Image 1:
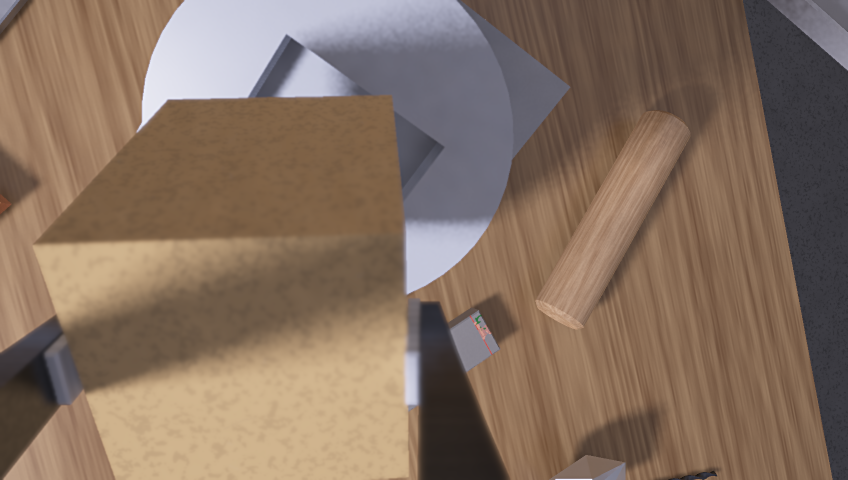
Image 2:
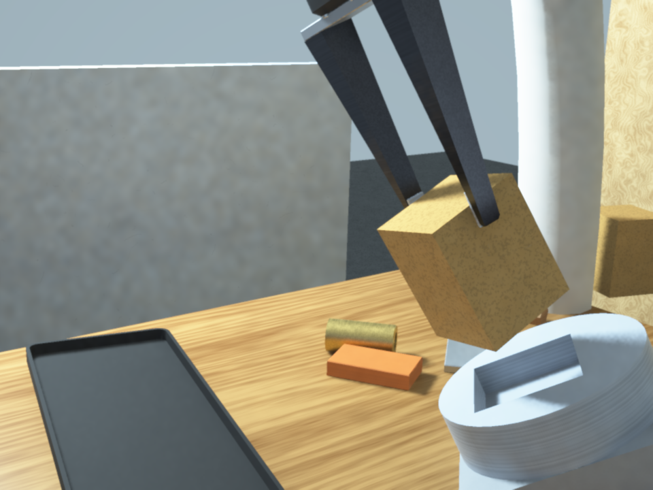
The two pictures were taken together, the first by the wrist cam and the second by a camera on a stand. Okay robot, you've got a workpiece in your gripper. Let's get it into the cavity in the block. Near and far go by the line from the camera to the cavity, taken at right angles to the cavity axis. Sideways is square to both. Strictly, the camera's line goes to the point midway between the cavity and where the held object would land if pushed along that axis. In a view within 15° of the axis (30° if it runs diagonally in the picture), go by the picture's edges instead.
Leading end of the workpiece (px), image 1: (292, 196)
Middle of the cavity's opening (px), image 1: (317, 167)
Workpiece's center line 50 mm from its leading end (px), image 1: (266, 303)
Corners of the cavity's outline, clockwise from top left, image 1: (286, 33), (445, 147), (344, 280), (193, 186)
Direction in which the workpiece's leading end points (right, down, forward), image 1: [-0.07, -0.50, 0.86]
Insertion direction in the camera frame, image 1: [0.00, -0.39, 0.92]
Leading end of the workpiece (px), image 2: (500, 313)
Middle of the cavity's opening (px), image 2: (524, 371)
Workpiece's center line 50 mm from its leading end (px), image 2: (460, 237)
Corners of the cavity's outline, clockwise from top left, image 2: (473, 368), (570, 333), (583, 375), (473, 413)
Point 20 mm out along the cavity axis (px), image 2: (510, 340)
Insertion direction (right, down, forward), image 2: [0.42, 0.89, 0.17]
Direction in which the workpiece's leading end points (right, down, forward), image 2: [0.48, 0.83, 0.28]
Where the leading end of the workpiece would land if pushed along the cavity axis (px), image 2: (525, 369)
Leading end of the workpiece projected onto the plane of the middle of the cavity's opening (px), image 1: (313, 160)
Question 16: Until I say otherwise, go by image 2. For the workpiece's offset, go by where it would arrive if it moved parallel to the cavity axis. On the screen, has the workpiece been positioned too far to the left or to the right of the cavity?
It has been positioned too far to the right.
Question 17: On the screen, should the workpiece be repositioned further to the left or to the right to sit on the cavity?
It should be repositioned further to the left.
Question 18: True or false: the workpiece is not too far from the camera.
False
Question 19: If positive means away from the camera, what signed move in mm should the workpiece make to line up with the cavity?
-2.1 mm
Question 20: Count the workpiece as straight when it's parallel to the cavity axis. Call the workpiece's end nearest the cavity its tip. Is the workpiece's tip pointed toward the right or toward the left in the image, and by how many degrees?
Toward the right, 3.6°
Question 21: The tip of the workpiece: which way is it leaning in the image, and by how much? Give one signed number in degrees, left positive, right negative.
-3.6°
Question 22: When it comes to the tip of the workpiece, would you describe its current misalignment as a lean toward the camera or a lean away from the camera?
Away
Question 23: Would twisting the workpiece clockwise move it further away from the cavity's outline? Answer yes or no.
No
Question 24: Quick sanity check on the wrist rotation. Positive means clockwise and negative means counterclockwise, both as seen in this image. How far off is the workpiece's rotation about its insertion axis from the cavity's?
-35.9°
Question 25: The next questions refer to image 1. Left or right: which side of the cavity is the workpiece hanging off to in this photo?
left
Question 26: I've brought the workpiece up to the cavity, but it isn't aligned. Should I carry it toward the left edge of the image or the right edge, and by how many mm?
The right edge, 2.2 mm
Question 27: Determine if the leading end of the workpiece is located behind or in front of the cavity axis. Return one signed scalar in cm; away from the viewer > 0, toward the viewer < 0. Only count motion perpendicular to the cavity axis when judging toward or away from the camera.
-0.12
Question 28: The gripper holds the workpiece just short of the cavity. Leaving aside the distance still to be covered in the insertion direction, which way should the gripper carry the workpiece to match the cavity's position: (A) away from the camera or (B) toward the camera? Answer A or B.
A
